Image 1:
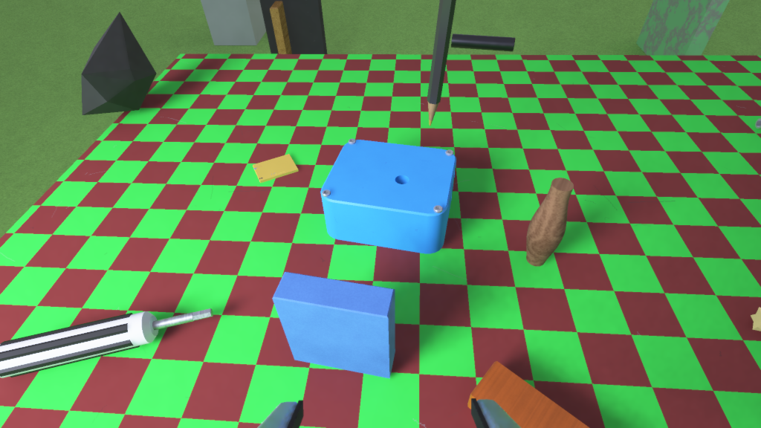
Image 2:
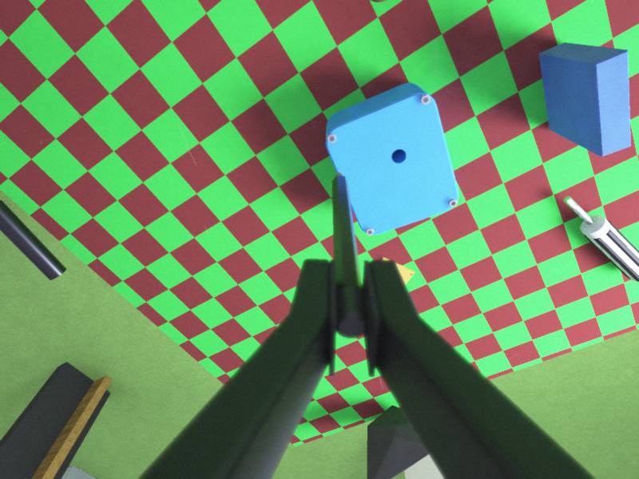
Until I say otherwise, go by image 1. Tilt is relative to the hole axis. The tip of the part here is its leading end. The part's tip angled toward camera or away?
away

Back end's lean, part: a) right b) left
a

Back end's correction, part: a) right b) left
b

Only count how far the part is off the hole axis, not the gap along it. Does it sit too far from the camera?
Yes.

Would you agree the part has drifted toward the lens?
No

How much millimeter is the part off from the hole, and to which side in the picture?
17.2 mm to the right

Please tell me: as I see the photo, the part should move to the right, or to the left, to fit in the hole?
To the left
